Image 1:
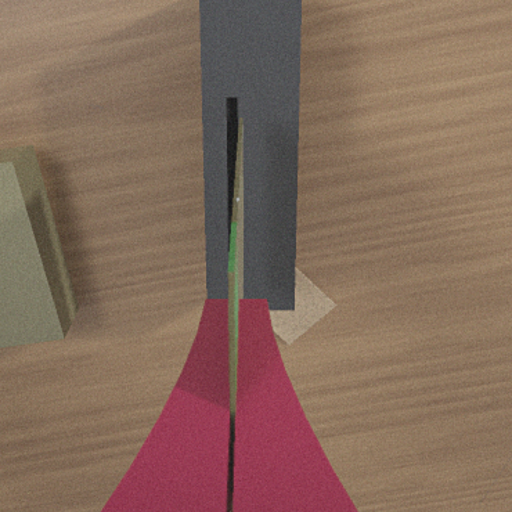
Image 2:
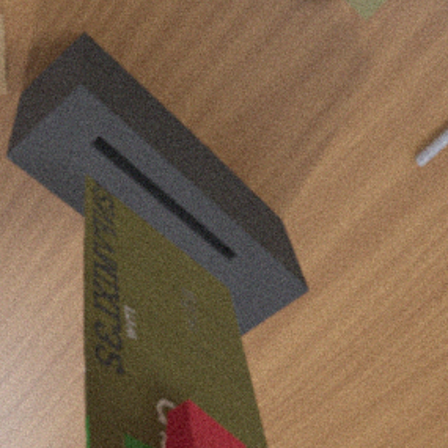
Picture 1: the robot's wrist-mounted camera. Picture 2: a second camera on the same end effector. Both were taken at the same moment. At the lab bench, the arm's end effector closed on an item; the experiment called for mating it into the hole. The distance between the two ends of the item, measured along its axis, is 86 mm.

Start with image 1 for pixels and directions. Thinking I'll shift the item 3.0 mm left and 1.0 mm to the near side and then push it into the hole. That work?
Yes. It's already straight, so go ahead.
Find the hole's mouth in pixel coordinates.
(232, 189)
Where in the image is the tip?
(241, 210)
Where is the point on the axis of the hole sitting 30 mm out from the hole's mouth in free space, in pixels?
(229, 232)
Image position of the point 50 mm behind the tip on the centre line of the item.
(238, 305)
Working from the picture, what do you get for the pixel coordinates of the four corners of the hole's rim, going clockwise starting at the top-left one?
(226, 97), (237, 97), (238, 273), (228, 273)
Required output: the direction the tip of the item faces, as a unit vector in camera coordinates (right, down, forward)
[0.00, -0.30, 0.95]
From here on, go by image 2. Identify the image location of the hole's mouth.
(169, 203)
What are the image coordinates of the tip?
(162, 236)
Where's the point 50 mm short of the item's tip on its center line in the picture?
(185, 391)
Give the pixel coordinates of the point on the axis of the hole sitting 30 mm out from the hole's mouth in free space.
(181, 276)
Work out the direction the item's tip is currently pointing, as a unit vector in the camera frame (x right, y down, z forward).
[-0.15, -0.65, 0.75]
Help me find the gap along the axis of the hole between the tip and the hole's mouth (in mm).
12.9 mm
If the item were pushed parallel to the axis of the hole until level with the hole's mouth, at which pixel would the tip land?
(158, 207)
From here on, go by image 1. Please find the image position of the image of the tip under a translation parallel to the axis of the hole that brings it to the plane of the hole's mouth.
(242, 193)
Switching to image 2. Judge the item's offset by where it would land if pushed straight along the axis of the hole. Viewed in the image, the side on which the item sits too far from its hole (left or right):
Left
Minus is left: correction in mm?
3.1 mm
